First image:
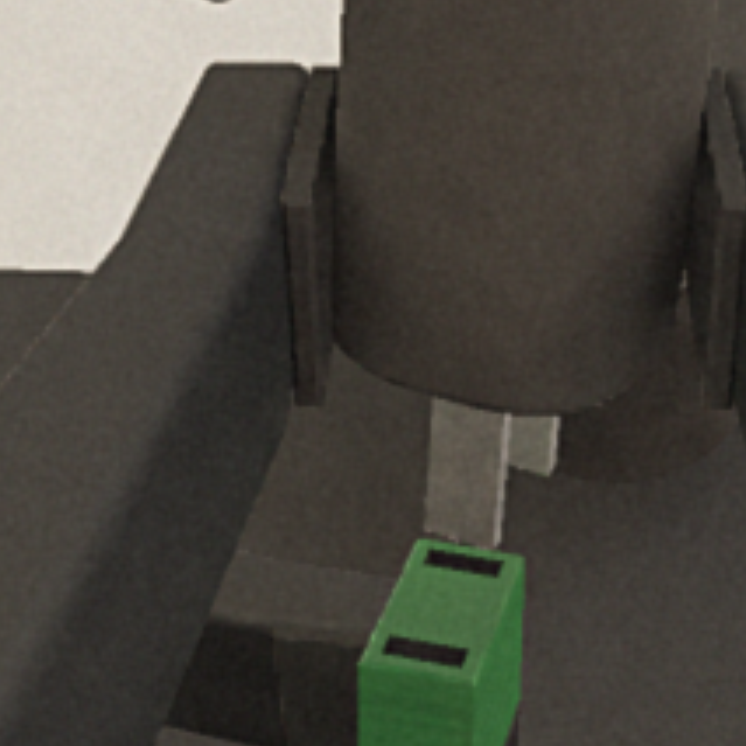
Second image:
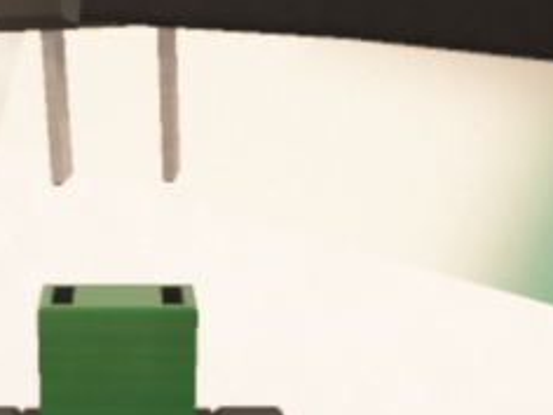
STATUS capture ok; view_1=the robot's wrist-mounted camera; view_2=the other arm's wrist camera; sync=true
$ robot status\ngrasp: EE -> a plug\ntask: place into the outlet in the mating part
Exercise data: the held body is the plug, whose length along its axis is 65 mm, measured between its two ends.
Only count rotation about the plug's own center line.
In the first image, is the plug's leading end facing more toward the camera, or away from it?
away

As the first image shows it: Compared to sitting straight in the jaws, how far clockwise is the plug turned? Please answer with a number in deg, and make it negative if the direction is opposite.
+22
